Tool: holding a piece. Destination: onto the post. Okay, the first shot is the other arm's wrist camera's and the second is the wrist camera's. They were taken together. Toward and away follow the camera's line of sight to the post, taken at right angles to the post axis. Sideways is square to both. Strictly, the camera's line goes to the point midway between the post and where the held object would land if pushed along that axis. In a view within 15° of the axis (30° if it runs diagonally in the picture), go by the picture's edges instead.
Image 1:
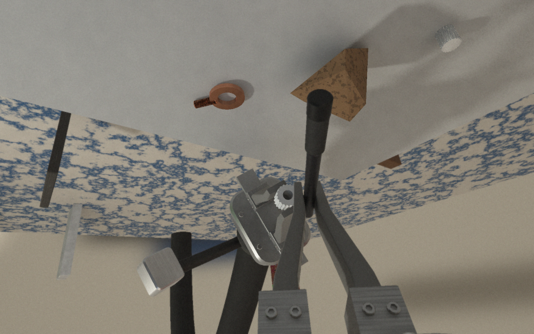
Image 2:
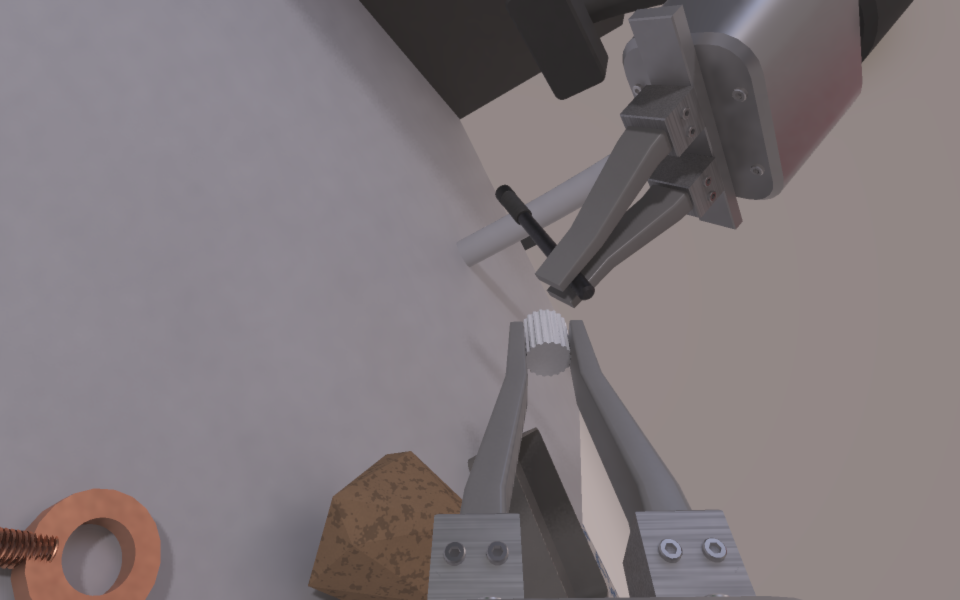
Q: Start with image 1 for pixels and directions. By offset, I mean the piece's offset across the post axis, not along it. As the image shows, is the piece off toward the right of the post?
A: No

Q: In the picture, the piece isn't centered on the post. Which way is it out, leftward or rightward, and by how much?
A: Leftward, 12 mm

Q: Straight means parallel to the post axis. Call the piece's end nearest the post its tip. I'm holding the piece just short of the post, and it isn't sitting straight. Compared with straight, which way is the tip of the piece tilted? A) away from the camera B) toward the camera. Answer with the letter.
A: B

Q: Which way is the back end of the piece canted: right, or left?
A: It's canted left.

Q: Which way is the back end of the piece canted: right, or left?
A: It's canted left.

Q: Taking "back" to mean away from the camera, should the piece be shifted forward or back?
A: forward

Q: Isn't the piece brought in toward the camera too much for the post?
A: No

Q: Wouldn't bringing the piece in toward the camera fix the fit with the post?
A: Yes
